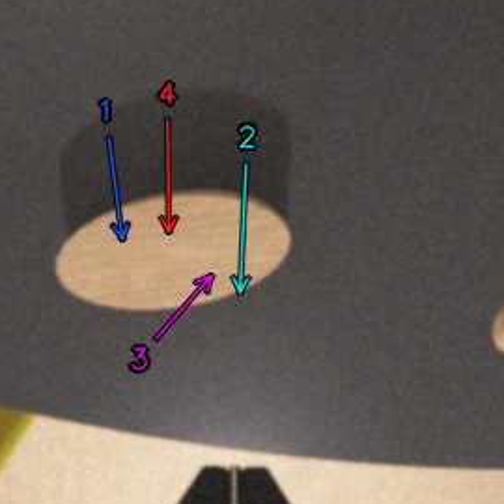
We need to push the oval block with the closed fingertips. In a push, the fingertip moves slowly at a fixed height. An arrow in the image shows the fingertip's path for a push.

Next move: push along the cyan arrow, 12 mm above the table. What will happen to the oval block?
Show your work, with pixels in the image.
The push goes from [246, 163] to [240, 292].
In the image, it goes mostly down.
The center of mass is at [171, 248].
The push's line passes right of the center of mass.
Pushing down, right of the center of mass, turns it clockwise.
Answer: It slides, and turns clockwise by about 45° (seen from above).
